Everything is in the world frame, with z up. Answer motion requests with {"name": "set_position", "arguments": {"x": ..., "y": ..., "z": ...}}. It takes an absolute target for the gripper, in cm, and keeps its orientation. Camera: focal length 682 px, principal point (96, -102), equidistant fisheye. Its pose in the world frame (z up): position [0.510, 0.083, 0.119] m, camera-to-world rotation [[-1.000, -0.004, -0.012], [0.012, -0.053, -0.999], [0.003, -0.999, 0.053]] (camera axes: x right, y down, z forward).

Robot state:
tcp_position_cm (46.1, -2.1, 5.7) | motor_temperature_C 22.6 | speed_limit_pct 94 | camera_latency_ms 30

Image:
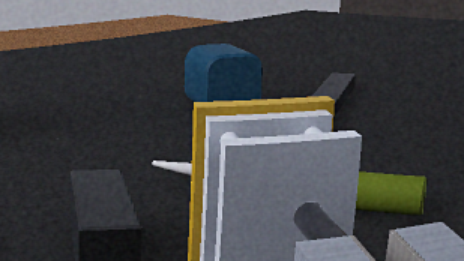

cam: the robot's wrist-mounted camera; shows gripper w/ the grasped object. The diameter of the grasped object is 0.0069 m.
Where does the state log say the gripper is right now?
(46.1, -2.1, 5.7)
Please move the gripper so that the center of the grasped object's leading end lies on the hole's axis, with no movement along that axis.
{"name": "set_position", "arguments": {"x": 45.7, "y": -2.1, "z": 5.2}}
